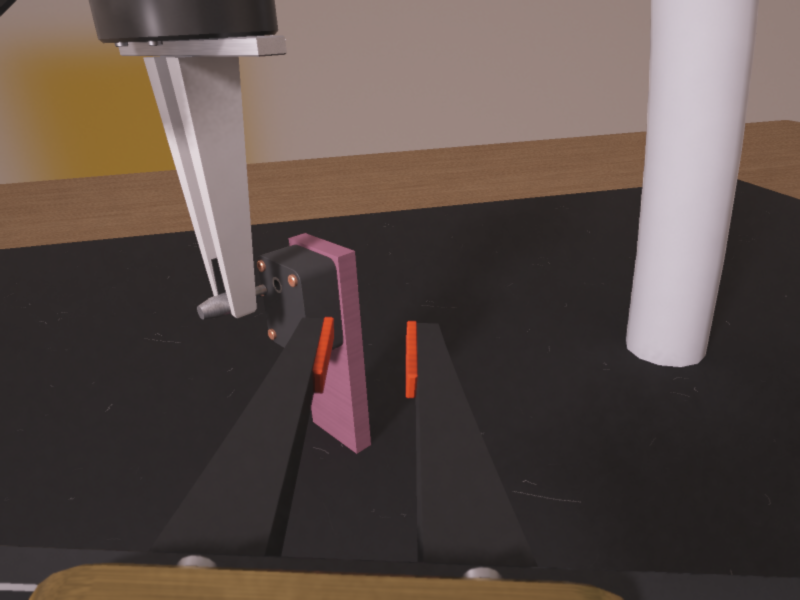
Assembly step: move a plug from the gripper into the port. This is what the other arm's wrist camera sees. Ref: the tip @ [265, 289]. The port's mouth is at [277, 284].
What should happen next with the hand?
It's lined up and straight, so slide it straight in.

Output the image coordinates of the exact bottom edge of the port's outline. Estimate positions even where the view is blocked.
[279, 290]

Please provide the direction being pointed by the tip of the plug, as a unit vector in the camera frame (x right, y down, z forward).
[0.72, -0.33, 0.61]

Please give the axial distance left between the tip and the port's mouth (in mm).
6.8 mm

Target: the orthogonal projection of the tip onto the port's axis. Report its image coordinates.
[265, 289]

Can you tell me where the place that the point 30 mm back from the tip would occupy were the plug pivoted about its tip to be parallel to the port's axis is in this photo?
[210, 308]

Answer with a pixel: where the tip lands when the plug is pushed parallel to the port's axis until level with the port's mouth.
[277, 284]
